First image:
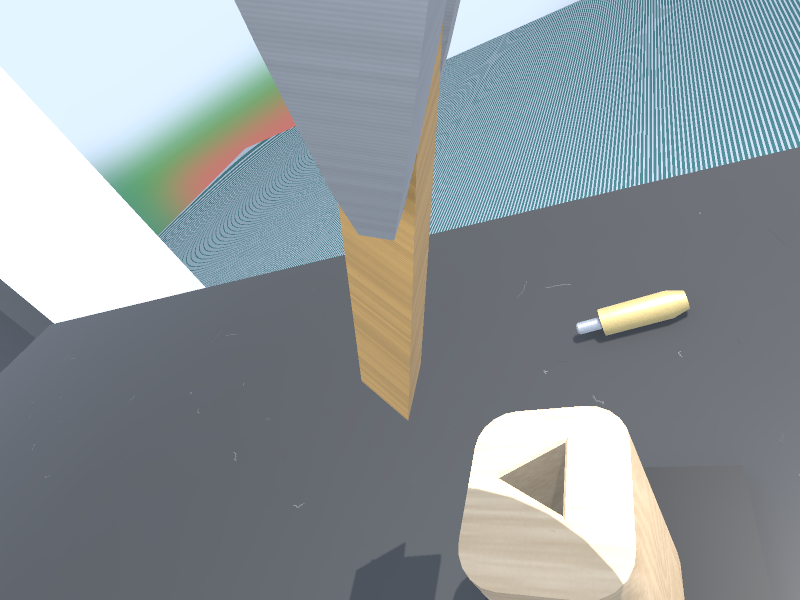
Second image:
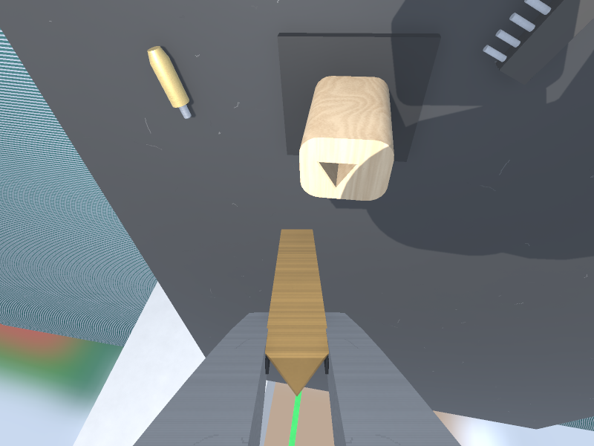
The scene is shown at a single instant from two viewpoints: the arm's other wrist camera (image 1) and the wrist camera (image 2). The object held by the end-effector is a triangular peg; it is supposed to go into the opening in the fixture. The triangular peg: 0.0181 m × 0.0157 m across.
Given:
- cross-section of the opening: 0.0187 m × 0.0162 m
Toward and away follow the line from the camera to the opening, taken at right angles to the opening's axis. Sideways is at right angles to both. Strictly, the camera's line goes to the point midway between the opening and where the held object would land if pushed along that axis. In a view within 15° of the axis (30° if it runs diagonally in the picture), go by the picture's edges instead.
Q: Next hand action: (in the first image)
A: Swing the triangular peg's tail end 17 degrees left and 28 degrees away from the camera, pivoting on its tip. Move the triangular peg 17.7 mm right and 40.5 mm towards the camera. Then slide it straight in.

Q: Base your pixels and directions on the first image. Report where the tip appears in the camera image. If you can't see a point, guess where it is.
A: [396, 389]

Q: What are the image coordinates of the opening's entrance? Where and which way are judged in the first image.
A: [540, 476]

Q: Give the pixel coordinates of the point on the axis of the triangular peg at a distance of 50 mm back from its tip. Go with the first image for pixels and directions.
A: [395, 284]

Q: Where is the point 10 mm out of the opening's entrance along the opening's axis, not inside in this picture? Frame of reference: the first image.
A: [526, 452]

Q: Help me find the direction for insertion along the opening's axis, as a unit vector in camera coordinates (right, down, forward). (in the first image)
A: [0.47, 0.71, 0.53]

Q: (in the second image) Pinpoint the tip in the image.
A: [297, 236]

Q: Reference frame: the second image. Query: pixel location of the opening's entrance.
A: [336, 172]

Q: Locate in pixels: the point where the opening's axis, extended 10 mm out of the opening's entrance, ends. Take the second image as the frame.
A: [335, 185]

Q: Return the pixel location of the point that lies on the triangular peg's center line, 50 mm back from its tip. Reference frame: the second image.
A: [297, 277]

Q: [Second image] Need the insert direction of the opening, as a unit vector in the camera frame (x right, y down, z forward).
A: [0.16, -0.75, 0.65]

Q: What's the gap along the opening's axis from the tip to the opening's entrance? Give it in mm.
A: 13.2 mm

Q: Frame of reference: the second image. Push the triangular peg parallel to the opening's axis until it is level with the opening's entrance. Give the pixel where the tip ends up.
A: [300, 220]

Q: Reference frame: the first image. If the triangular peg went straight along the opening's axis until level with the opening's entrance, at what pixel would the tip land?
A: [417, 416]

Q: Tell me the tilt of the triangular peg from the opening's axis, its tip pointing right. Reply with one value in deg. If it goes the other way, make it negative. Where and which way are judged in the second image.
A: -6

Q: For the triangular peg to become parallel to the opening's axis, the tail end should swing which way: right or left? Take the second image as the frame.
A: left
